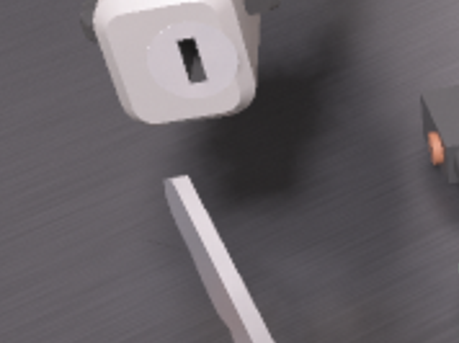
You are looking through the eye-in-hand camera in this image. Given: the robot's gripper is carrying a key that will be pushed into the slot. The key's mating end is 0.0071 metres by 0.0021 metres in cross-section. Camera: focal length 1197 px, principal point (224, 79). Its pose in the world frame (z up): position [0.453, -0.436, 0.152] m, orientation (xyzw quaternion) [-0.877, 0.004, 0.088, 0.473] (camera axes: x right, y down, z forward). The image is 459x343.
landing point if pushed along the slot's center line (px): (188, 74)
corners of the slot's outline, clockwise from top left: (176, 40), (194, 37), (208, 80), (190, 84)
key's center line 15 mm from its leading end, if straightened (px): (160, 266)
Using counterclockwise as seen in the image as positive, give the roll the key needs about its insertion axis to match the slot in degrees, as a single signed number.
14
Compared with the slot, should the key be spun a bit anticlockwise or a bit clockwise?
anticlockwise
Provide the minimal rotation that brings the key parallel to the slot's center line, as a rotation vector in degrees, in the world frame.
[-5, 0, -23]
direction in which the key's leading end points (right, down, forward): [-0.34, -0.56, 0.76]
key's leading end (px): (172, 183)
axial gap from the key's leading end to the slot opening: 24.8 mm
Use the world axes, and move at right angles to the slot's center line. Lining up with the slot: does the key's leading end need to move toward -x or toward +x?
+x
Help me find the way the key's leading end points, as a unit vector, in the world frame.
[-0.40, 0.91, 0.11]
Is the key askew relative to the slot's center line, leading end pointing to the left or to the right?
left
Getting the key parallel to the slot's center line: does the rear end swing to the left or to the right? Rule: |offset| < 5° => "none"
left
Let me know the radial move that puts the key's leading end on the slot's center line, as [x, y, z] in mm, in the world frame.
[1.0, 0.0, 2.2]
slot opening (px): (192, 60)
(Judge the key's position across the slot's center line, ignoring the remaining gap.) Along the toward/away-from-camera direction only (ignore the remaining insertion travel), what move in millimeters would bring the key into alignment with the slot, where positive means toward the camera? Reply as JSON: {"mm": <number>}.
{"mm": 2.4}
